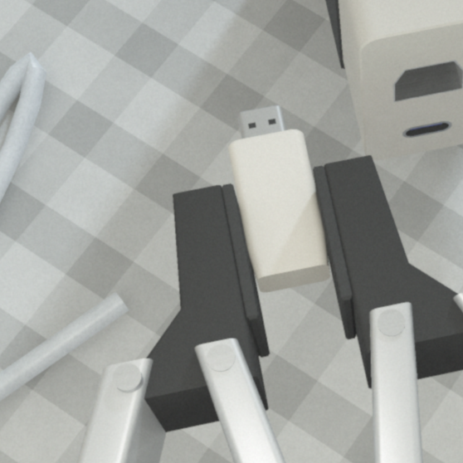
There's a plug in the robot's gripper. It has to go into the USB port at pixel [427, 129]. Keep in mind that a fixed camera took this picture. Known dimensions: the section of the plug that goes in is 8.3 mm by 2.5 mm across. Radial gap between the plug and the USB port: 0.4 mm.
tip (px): (259, 110)
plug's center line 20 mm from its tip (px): (279, 209)
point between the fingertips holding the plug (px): (277, 200)
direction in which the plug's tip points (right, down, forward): [-0.21, -0.92, 0.33]
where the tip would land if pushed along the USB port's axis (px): (256, 96)

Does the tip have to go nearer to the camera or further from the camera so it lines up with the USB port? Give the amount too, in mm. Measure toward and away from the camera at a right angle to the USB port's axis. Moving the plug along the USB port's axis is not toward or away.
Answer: 28 mm further

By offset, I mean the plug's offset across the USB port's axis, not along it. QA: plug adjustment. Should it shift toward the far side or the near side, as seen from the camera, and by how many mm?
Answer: Far side, 28 mm

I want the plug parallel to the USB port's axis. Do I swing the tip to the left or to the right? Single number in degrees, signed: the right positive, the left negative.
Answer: 0.0
